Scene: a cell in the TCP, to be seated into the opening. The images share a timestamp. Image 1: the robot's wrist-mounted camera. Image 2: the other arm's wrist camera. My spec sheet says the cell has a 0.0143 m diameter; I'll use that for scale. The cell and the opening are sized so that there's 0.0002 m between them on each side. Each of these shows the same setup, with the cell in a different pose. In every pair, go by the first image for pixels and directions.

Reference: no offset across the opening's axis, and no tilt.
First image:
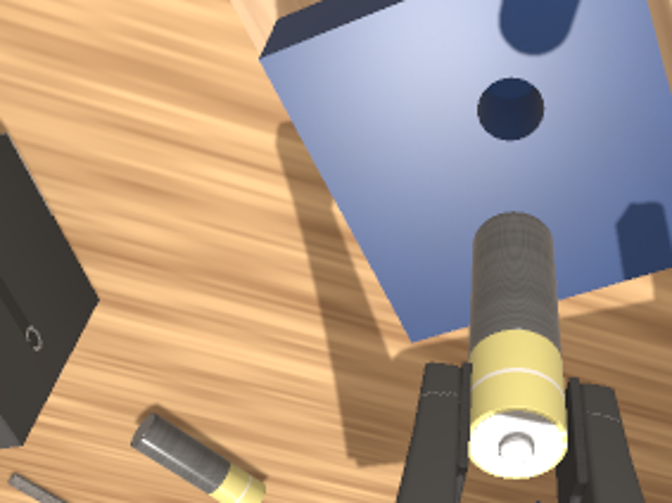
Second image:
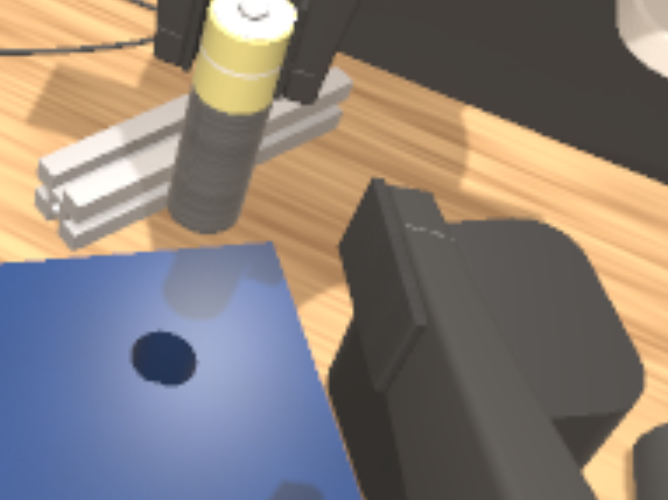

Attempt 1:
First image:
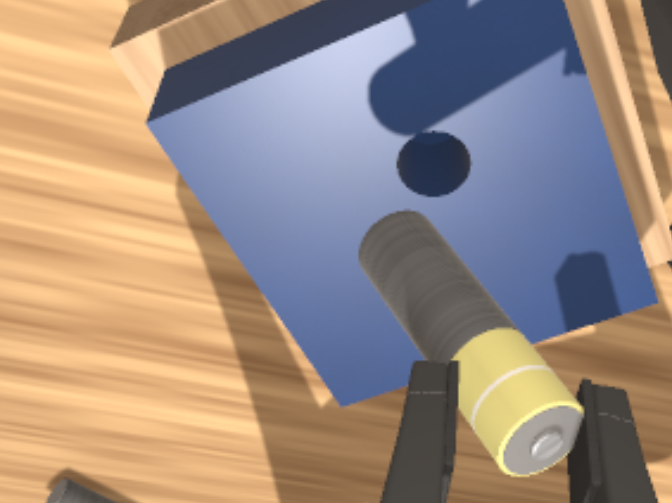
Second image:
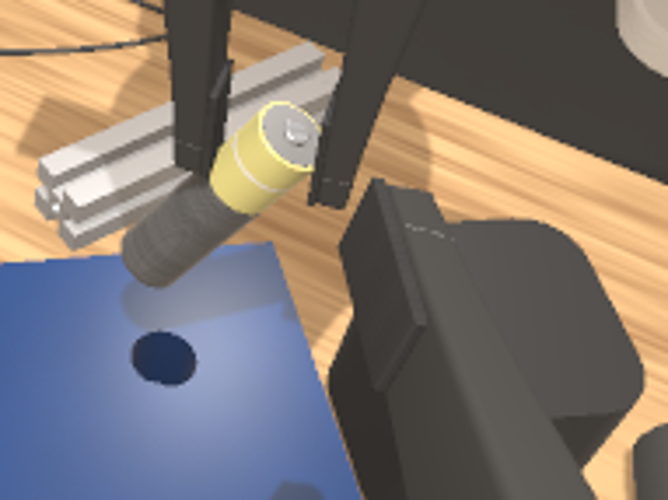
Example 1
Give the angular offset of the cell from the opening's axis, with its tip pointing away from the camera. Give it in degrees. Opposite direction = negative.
-3
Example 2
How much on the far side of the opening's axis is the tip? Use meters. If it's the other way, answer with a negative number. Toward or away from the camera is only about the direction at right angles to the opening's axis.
-0.0029
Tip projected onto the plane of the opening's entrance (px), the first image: [393, 153]

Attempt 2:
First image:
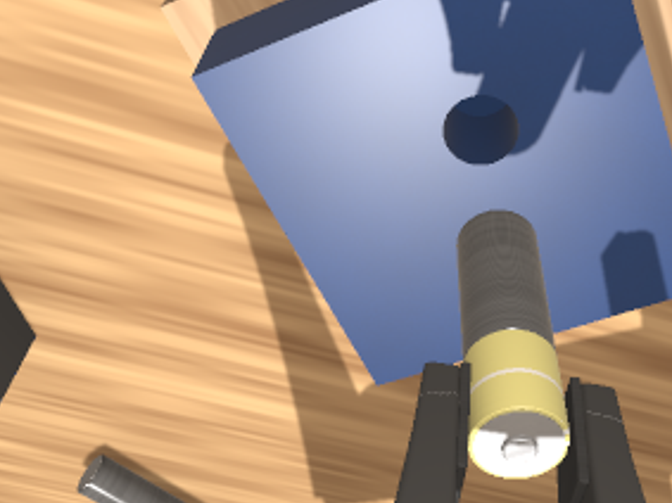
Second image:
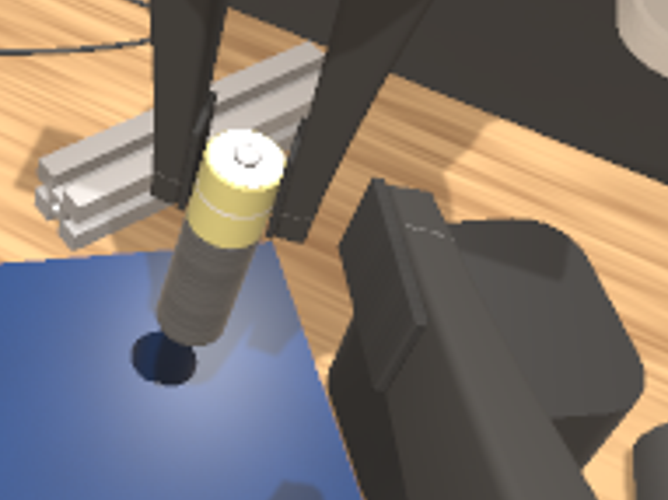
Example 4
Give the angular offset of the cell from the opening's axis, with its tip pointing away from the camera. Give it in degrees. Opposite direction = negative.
0
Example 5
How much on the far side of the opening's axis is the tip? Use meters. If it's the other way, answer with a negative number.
0.0076
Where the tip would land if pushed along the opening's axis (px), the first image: [493, 166]

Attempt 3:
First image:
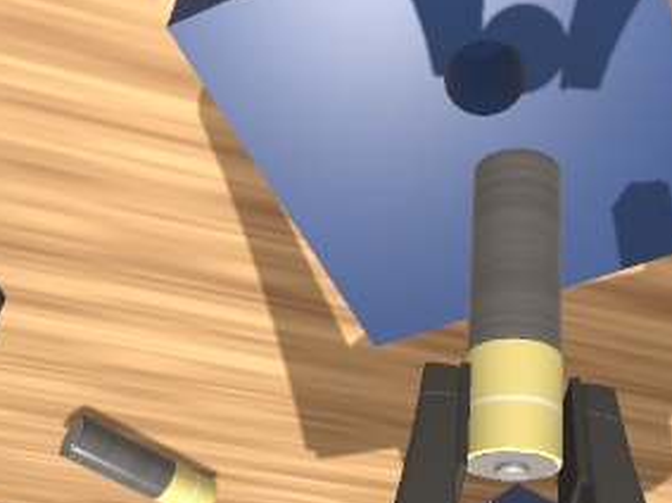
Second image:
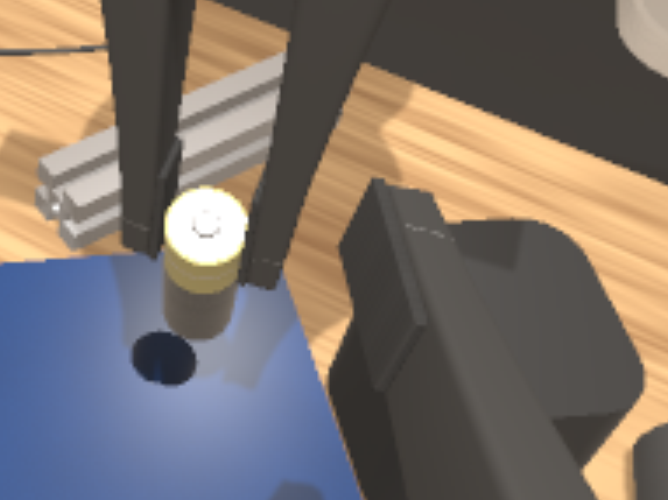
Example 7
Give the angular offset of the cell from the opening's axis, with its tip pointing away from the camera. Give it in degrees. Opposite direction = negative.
-19
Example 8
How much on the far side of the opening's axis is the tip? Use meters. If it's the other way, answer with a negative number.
0.0033
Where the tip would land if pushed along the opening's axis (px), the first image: [506, 93]

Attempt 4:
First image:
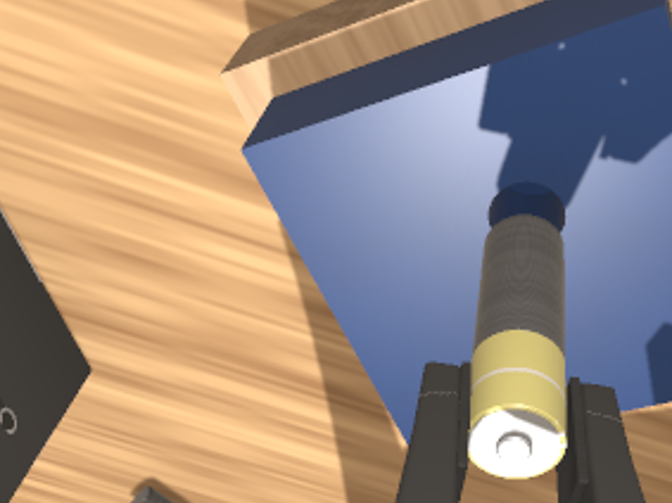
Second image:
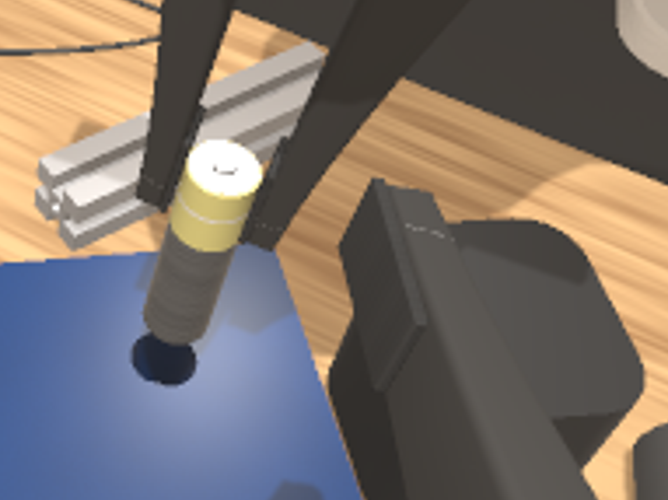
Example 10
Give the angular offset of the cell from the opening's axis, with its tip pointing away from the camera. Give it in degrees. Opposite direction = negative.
0
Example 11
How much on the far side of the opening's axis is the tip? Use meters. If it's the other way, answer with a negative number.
-0.0017
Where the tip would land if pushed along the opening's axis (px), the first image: [528, 209]

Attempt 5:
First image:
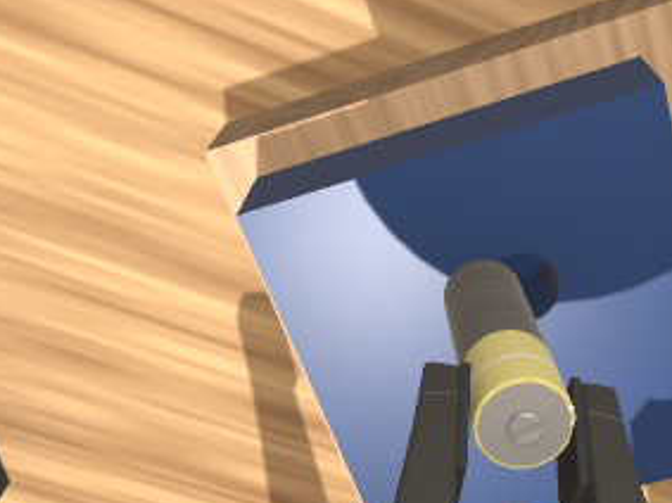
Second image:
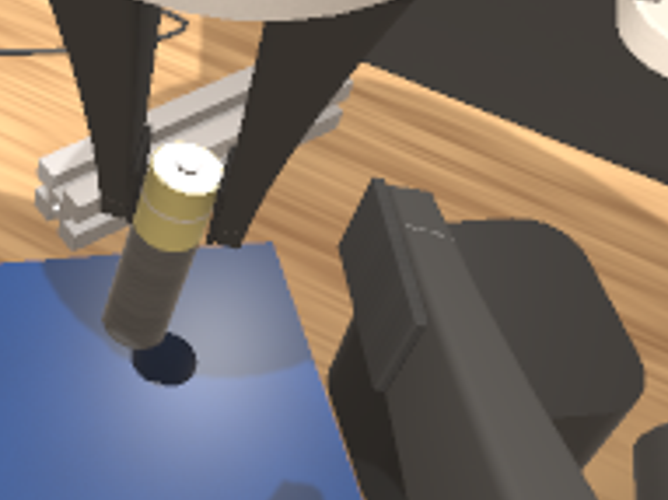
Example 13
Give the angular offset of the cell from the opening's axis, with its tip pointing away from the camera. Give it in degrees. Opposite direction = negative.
3
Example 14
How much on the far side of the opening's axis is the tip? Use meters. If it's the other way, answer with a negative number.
-0.0034
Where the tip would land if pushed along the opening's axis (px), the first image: [480, 277]
